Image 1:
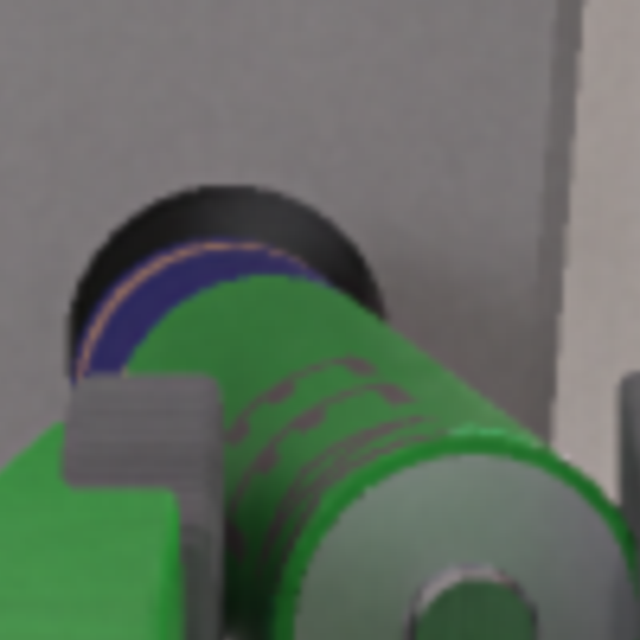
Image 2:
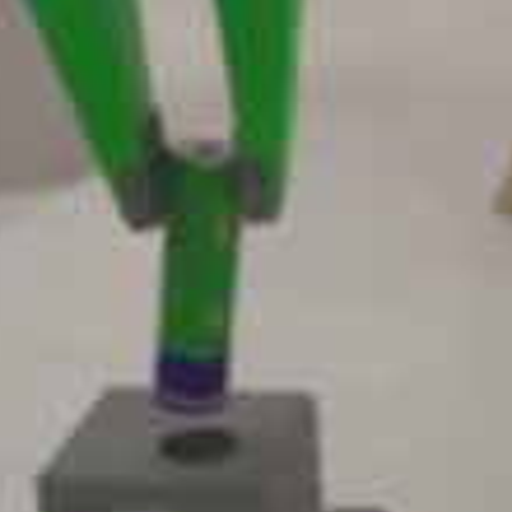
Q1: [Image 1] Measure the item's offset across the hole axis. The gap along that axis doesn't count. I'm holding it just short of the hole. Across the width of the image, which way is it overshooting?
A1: To the left.

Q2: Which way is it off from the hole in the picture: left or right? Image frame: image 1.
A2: Left

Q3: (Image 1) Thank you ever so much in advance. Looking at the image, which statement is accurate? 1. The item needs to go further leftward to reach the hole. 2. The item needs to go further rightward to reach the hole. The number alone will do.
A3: 2

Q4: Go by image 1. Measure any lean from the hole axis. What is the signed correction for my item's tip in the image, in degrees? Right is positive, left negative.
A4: 9°
